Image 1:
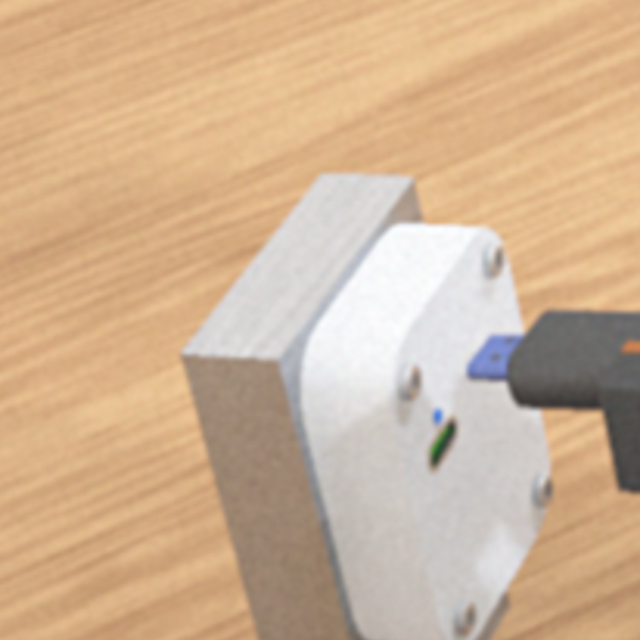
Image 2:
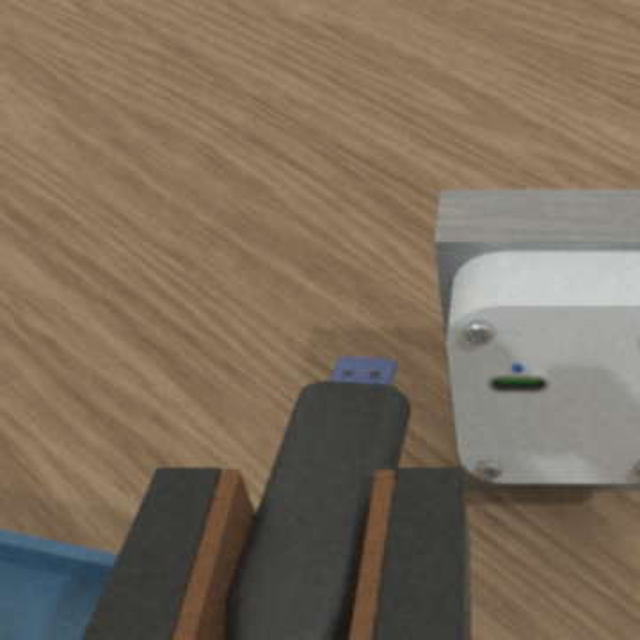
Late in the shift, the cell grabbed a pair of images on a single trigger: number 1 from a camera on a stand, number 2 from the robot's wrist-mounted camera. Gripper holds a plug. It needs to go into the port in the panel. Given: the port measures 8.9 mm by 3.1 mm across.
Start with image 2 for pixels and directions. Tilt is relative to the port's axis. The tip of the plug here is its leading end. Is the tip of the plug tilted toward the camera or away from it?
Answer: away
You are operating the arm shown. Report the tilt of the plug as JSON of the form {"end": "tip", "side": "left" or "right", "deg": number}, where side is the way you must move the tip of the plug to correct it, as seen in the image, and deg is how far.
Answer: {"end": "tip", "side": "left", "deg": 4}
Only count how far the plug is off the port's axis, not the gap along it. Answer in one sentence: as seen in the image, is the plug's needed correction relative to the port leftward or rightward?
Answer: Its needed correction is rightward.
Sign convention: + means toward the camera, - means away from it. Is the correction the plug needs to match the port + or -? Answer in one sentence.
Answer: The correction is -.
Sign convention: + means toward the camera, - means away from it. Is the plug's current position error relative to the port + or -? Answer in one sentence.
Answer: The error is +.
